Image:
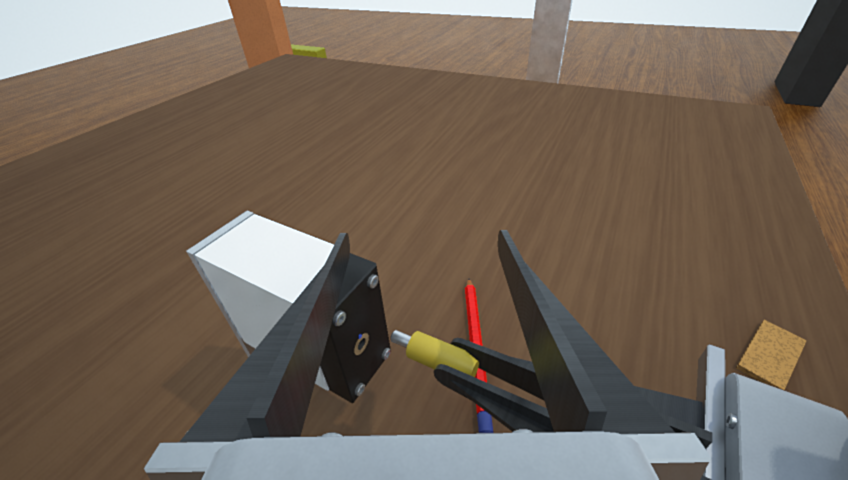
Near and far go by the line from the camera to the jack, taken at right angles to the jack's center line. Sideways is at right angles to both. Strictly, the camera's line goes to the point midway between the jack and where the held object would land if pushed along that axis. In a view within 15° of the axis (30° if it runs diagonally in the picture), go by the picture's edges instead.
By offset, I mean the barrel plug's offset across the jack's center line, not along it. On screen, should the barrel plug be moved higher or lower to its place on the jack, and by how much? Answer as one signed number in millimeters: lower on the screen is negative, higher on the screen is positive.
-9.2 mm
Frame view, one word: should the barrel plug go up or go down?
down
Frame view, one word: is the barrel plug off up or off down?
up
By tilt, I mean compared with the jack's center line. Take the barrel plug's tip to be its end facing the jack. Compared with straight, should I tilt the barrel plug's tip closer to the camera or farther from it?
Closer to the camera.
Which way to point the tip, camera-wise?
Toward the camera.
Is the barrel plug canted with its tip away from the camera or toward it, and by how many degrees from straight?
Tip away from the camera, 3°
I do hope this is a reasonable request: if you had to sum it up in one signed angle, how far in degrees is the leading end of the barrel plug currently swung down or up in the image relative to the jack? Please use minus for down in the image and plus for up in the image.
-2°
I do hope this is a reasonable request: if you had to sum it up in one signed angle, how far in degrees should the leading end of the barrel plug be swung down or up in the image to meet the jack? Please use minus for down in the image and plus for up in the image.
+2°
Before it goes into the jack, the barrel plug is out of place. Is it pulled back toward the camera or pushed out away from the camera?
Pushed out
